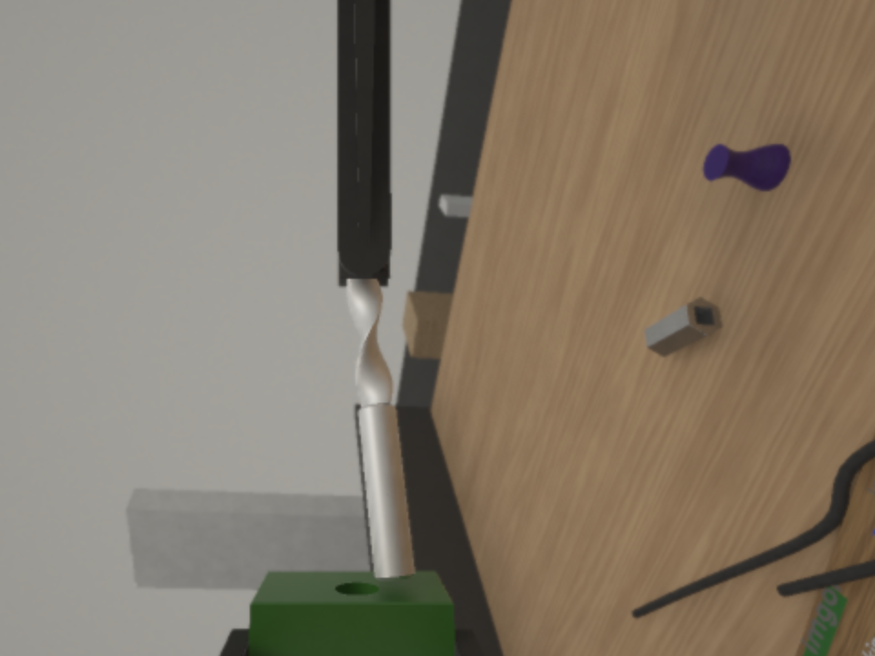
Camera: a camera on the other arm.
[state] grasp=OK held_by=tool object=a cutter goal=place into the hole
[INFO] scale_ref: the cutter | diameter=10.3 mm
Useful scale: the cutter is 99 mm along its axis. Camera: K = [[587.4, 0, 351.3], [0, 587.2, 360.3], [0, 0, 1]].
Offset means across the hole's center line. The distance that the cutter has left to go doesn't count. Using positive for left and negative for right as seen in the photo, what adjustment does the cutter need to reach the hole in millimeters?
+9.6 mm
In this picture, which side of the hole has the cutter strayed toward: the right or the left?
It has strayed toward the right.
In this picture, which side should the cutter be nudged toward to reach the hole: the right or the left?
It should be nudged toward the left.
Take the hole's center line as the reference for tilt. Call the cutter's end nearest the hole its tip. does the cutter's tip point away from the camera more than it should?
no
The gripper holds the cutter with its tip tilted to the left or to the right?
The tip is tilted to the right.
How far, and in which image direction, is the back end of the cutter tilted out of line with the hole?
6° to the left
